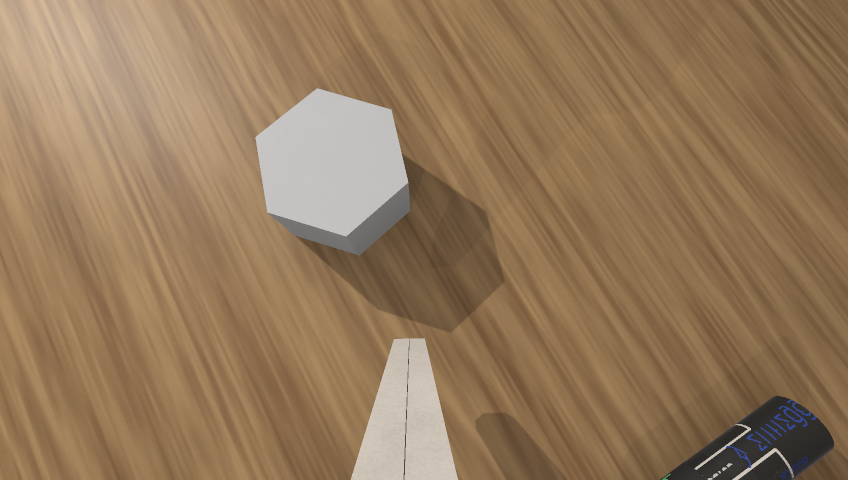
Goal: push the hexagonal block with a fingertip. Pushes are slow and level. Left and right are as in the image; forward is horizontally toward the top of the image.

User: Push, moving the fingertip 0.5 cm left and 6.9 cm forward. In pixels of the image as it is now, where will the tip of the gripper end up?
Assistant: (397, 149)

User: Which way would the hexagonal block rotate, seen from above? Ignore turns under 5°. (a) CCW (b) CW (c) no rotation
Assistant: a
